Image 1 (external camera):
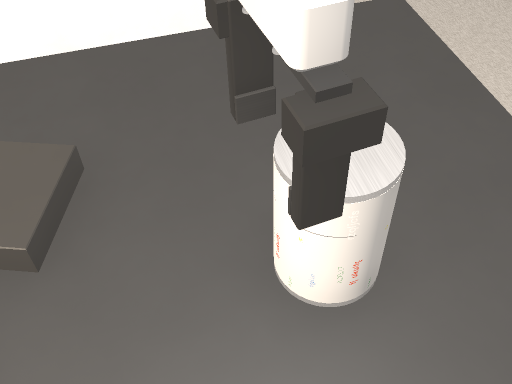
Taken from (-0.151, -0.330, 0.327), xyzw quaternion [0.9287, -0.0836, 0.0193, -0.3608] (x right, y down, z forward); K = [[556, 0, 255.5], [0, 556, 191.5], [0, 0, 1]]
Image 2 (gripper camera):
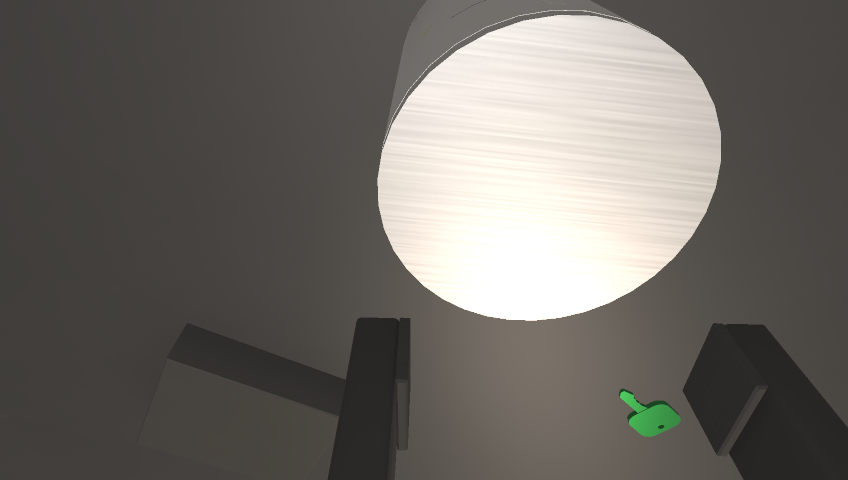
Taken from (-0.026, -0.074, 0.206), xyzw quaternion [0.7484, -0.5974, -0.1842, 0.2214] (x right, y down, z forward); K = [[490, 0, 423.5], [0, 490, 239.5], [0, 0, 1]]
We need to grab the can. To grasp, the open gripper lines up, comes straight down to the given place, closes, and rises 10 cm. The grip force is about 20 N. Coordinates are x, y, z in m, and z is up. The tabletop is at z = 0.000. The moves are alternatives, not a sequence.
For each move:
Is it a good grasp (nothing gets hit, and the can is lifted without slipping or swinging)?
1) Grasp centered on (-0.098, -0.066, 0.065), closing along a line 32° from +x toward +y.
No.
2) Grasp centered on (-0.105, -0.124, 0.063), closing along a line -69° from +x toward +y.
No.
